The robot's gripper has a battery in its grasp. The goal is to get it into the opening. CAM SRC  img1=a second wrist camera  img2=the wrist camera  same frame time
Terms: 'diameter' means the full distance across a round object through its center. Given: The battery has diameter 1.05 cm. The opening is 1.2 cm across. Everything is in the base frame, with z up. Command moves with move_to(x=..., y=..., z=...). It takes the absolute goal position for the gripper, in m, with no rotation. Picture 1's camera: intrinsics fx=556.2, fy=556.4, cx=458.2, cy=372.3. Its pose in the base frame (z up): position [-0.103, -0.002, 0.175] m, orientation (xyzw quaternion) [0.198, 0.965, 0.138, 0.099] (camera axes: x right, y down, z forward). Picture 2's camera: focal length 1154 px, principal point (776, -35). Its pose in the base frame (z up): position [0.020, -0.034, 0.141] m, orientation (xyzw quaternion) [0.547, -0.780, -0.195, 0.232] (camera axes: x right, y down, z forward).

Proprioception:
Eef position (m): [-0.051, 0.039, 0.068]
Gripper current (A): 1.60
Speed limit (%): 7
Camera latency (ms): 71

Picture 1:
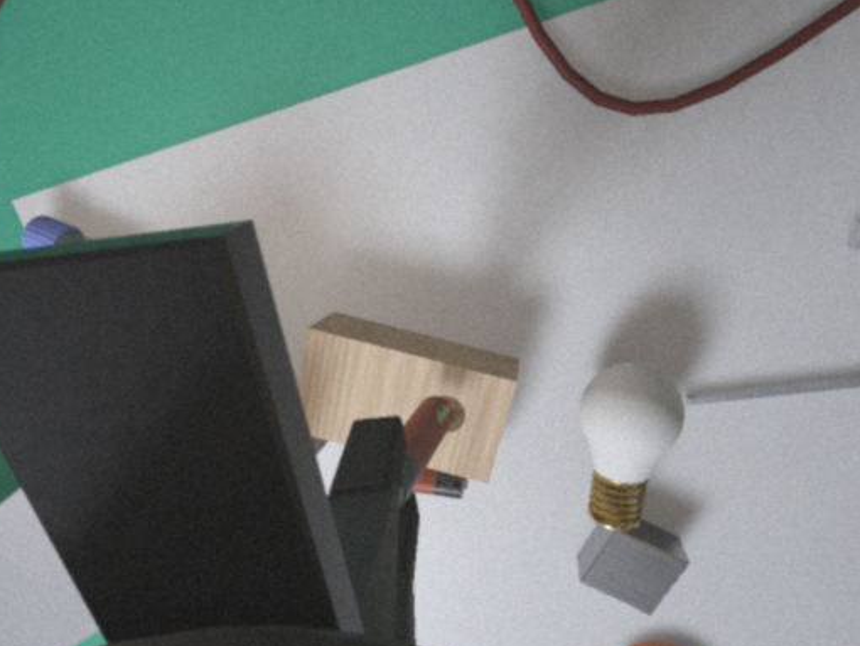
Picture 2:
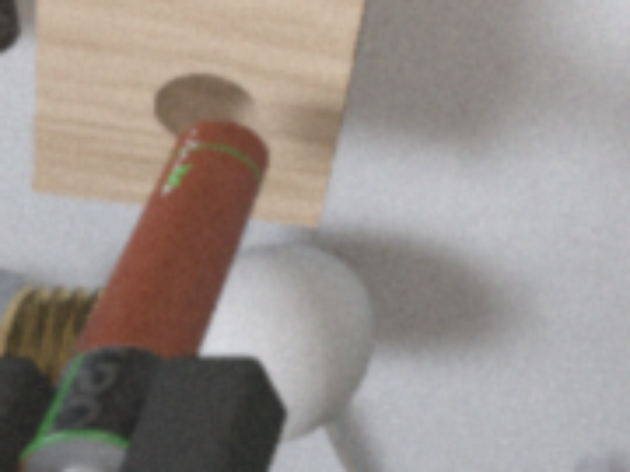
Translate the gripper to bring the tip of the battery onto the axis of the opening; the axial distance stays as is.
move_to(x=-0.050, y=0.043, z=0.068)

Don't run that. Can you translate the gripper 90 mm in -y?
move_to(x=-0.051, y=-0.051, z=0.068)

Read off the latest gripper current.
1.60 A
